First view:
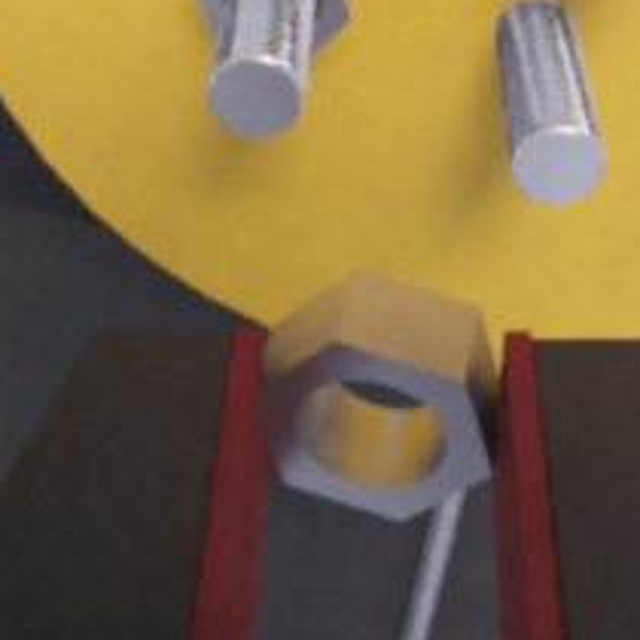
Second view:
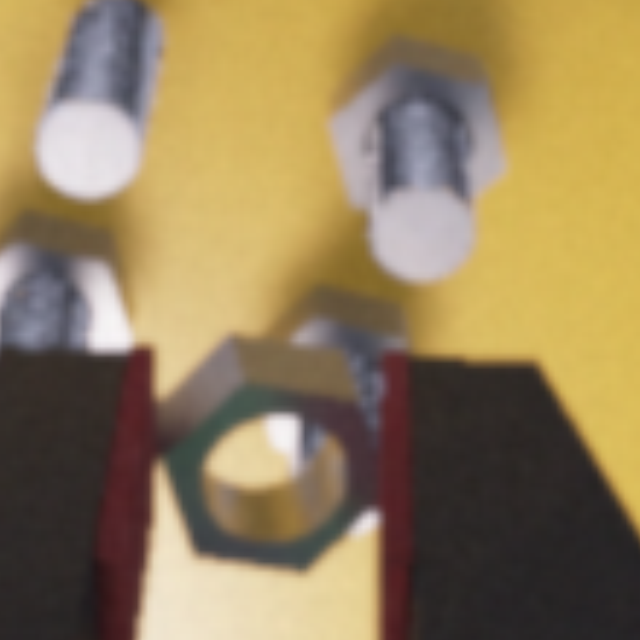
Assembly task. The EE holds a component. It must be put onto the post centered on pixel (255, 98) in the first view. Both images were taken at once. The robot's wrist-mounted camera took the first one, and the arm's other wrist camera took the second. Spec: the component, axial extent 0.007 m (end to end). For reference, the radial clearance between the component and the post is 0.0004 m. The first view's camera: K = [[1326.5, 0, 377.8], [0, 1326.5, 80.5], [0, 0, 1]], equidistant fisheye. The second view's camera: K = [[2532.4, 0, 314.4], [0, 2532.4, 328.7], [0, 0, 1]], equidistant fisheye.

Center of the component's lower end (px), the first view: (391, 358)
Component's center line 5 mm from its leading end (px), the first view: (376, 414)
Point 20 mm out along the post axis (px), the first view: (228, 256)
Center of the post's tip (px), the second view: (422, 235)
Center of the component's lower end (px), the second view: (259, 426)
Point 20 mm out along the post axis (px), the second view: (429, 364)
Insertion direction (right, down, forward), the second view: [0.02, -0.46, 0.89]
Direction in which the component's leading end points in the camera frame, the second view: [-0.16, -0.46, 0.87]
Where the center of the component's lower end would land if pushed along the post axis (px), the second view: (274, 229)
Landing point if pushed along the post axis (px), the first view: (393, 103)
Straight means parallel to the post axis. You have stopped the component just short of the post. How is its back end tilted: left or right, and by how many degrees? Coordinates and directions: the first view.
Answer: Left, 10°
